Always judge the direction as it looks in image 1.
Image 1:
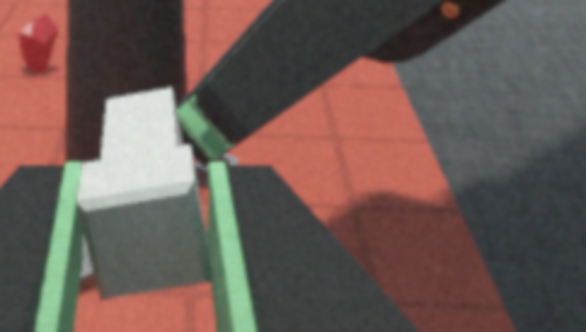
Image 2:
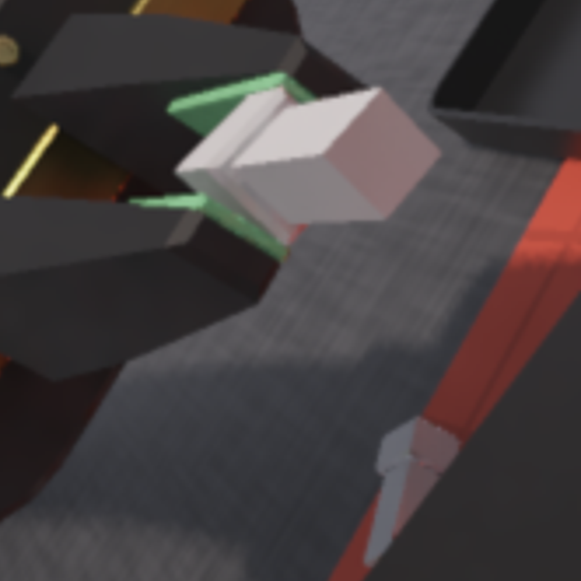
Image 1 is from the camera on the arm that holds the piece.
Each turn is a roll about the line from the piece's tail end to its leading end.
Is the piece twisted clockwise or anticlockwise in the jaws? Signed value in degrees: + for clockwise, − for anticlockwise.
-11
